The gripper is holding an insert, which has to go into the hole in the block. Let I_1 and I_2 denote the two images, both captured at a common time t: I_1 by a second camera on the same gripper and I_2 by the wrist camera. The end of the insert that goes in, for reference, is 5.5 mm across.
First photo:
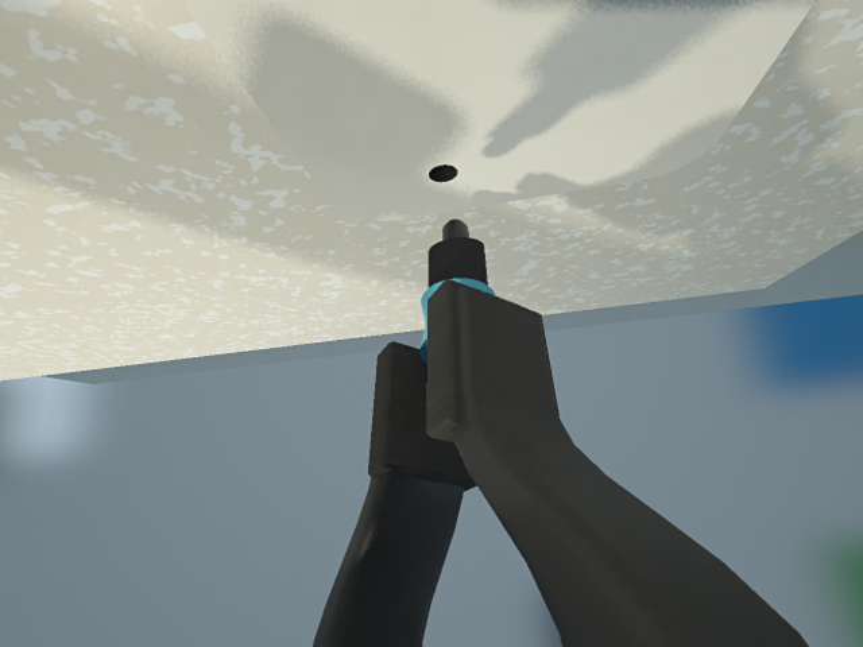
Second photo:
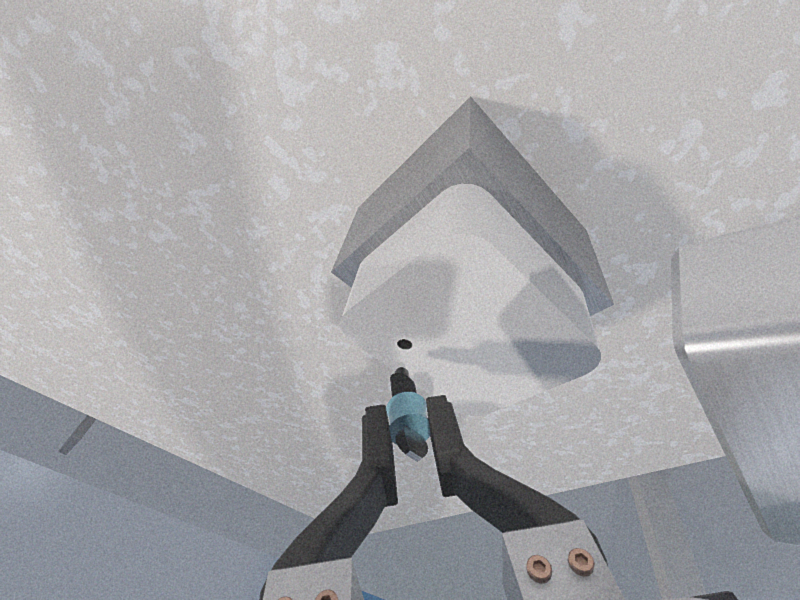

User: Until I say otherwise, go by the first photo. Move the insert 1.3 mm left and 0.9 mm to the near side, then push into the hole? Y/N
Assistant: No. Swing the insert's tail end 3° right and 20° to the far side, pivoting on its leading end. Then make that move, and push it straight in.
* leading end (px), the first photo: (455, 226)
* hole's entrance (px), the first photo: (443, 173)
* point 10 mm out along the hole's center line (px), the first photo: (447, 215)
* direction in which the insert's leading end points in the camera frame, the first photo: [0.00, -0.81, 0.58]
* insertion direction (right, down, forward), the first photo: [-0.09, -0.96, 0.27]
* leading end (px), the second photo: (401, 371)
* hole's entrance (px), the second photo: (404, 344)
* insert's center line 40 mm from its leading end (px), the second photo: (413, 455)
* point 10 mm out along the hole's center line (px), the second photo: (401, 364)
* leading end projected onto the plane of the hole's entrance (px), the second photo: (405, 347)
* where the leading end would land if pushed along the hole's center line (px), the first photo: (449, 175)
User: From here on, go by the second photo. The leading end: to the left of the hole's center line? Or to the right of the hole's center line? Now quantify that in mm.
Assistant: right, 0.4 mm
